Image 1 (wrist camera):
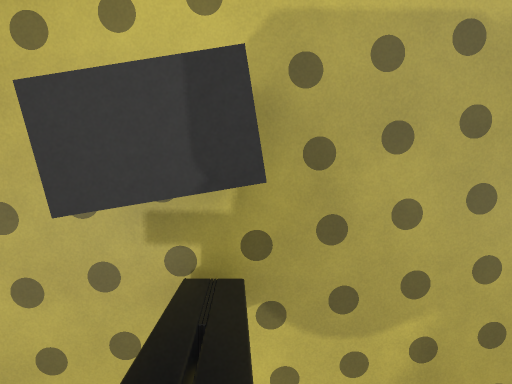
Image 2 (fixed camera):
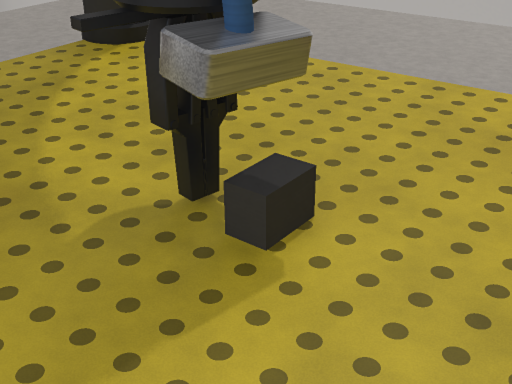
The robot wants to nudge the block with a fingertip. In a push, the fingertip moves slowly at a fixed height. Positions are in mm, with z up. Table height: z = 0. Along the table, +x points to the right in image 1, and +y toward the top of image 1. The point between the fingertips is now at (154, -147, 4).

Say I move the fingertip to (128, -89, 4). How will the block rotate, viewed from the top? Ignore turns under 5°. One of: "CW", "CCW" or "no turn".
CW

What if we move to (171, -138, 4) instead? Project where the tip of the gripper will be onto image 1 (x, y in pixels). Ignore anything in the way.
(263, 271)

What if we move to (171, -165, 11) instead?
(264, 359)

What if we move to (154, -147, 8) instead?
(212, 303)

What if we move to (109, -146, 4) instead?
(80, 298)

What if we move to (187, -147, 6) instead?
(311, 299)
